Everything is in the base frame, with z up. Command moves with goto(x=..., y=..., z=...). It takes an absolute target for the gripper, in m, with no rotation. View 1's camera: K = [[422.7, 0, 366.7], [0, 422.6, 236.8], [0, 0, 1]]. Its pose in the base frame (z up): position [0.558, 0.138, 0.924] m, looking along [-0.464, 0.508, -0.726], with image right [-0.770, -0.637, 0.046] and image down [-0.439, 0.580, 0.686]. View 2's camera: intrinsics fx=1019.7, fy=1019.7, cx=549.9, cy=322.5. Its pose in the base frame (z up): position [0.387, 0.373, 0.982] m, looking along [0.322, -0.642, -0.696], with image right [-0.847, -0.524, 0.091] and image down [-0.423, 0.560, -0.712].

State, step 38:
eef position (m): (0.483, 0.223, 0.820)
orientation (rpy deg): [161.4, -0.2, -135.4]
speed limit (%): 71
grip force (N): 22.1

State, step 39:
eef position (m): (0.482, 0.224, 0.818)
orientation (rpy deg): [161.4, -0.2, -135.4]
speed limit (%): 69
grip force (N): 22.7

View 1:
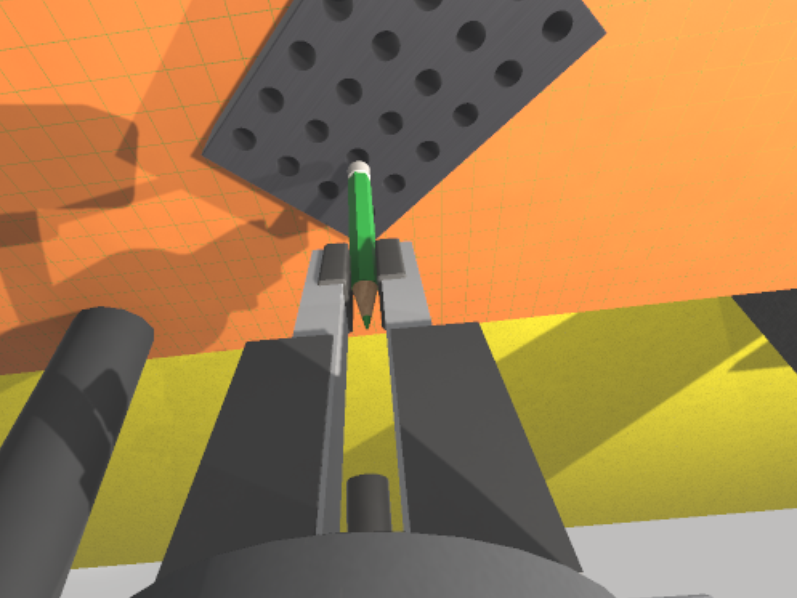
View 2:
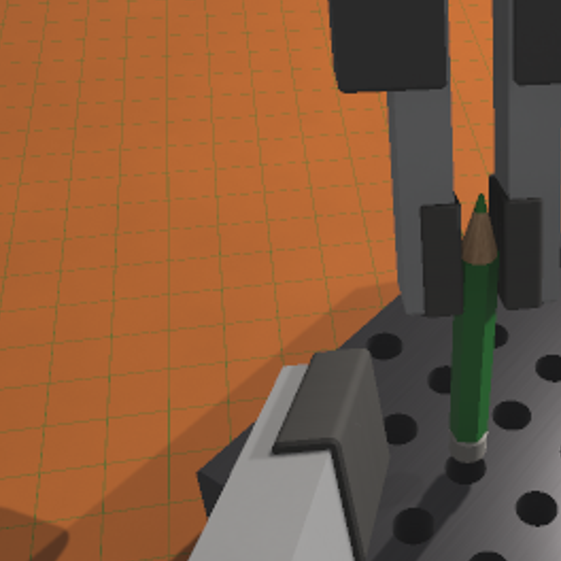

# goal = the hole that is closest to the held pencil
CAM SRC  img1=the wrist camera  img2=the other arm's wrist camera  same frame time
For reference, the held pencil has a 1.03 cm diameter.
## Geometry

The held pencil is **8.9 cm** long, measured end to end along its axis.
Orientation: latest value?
[161.4, -0.2, -135.4]

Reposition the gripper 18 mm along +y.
goto(x=0.482, y=0.242, z=0.818)

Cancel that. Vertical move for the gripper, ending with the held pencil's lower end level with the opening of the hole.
goto(x=0.482, y=0.224, z=0.810)

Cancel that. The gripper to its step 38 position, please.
goto(x=0.483, y=0.223, z=0.820)
